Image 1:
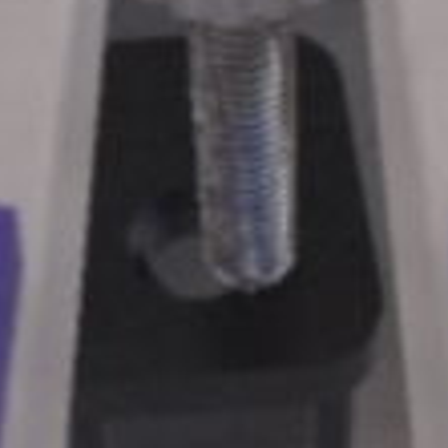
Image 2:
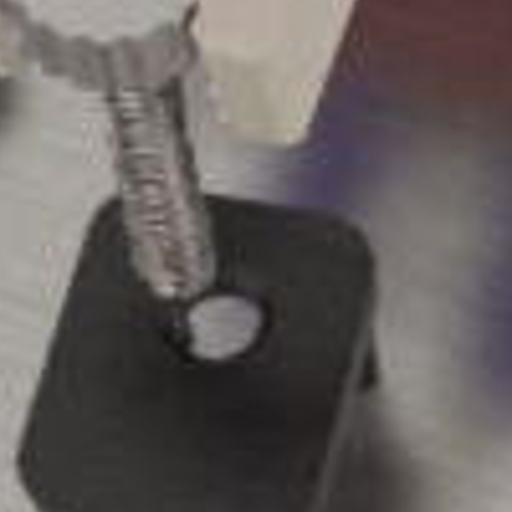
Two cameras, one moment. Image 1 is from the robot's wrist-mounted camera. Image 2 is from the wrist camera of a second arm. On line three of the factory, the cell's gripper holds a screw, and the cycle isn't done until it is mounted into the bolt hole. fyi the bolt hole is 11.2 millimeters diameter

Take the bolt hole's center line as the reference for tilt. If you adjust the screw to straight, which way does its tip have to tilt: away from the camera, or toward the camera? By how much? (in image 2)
Away from the camera, 3.9 degrees

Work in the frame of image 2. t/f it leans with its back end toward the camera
false

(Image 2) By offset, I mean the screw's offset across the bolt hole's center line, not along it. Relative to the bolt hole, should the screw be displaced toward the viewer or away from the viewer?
Toward the viewer

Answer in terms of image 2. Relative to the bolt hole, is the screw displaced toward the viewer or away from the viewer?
Away from the viewer

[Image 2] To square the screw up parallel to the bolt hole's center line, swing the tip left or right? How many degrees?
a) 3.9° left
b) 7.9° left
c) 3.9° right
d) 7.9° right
c
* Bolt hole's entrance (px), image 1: x=196, y=239
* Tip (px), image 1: x=249, y=249
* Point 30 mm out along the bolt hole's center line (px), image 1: x=187, y=51
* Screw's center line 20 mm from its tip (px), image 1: x=245, y=141
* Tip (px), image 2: x=177, y=268
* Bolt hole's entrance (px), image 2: x=215, y=311
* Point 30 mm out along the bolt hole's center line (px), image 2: x=177, y=196
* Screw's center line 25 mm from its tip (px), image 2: x=153, y=155
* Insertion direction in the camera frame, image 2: [0.00, 0.38, 0.92]
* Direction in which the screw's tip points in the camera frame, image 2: [-0.04, 0.46, 0.89]
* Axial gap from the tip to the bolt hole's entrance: 2.6 mm
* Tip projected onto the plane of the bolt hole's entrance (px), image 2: x=180, y=277
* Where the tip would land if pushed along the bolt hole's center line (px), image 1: x=249, y=264

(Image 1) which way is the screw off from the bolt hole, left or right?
right
